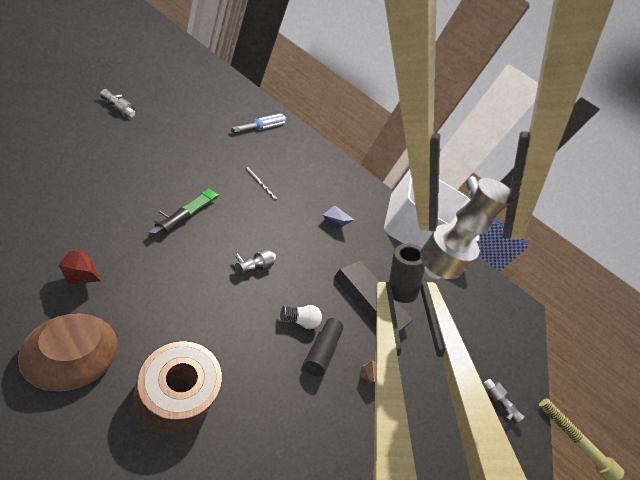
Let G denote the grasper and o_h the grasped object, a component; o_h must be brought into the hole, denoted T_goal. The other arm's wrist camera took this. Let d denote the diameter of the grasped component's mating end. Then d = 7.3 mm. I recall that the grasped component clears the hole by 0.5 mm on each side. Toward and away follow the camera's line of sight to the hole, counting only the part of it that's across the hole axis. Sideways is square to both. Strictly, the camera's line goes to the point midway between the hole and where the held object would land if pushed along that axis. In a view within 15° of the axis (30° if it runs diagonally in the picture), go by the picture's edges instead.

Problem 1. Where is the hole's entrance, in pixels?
[410, 253]
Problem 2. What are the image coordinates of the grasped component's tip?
[433, 271]
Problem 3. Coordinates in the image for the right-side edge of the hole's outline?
[420, 256]
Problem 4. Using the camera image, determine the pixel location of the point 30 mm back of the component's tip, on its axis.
[477, 214]
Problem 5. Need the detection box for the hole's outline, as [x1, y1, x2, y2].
[400, 247, 421, 261]
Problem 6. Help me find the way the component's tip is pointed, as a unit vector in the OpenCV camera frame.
[-0.23, 0.65, 0.72]
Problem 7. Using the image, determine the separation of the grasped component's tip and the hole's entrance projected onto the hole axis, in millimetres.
1.1 mm
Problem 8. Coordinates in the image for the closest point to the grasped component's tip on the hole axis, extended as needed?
[410, 251]
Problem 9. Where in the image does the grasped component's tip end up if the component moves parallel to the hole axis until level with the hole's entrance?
[432, 273]
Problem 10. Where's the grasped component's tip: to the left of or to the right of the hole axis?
right
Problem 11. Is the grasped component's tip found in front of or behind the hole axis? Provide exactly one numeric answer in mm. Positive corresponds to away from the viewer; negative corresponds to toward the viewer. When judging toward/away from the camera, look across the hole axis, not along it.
-7.9
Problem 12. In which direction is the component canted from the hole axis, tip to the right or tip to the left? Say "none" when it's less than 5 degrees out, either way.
left
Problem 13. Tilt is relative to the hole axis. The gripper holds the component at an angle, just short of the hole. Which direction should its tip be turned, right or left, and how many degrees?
Right, 16 degrees
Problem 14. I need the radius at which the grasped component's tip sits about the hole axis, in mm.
12.6 mm
